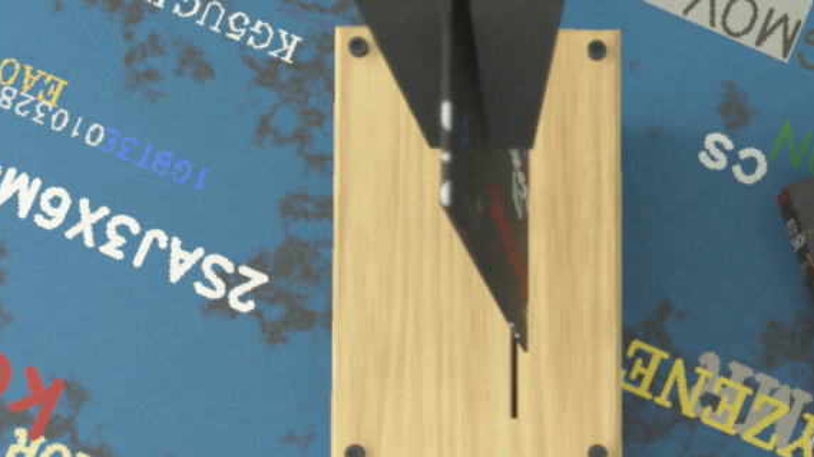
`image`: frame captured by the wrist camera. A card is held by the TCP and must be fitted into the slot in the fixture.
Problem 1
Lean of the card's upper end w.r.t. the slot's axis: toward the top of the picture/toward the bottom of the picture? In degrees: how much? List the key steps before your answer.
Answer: Leading end at (526, 222)
50 mm back along its center line: (493, 112)
If it were straight, that would be at (516, 138)
The difference has a component of 26.5 px toward the top of the picture
At about 6.62 px/mm, that's 26.5 / 6.62 = 4.0 mm
Its upper end leans asin(4.0 / 50) = 5° that way, so its leading end points toward the bottom of the picture
Answer: 5 deg up

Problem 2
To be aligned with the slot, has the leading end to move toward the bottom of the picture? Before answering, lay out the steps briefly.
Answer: Leading end at (526, 222), slot at (514, 295)
Gap along the axis ≈ 16.3 mm
Pushed straight in, it lands at (529, 240)
Its miss has a component of 54.4 px toward the top of the picture
Scale that way ≈ 4.48 px/mm
Offset = 54.4 / 4.48 = 12.1 mm
Answer: yes

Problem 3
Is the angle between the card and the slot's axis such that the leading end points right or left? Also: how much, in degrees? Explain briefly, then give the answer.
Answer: Leading end at (526, 222)
50 mm back along its center line: (493, 112)
If it were straight, that would be at (516, 138)
The difference has a component of 23.8 px left
At about 6.73 px/mm, that's 23.8 / 6.73 = 3.5 mm
Its upper end leans asin(3.5 / 50) = 4° that way, so its leading end points right
Answer: 4 deg right

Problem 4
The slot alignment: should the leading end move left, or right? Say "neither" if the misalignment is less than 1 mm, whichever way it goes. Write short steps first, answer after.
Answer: Leading end at (526, 222), slot at (514, 295)
Gap along the axis ≈ 16.3 mm
Pushed straight in, it lands at (529, 240)
Its miss has a component of 14.5 px right
Scale that way ≈ 4.52 px/mm
Offset = 14.5 / 4.52 = 3.2 mm
Answer: left

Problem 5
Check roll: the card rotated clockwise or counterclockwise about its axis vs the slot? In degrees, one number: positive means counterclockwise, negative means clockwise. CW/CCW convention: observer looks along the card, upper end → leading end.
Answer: 0

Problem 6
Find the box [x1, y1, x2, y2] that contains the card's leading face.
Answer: [523, 102, 529, 346]

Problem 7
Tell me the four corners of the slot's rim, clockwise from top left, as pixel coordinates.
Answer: (511, 176), (518, 176), (517, 415), (510, 415)

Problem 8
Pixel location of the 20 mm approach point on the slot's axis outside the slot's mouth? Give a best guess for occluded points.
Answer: (510, 278)
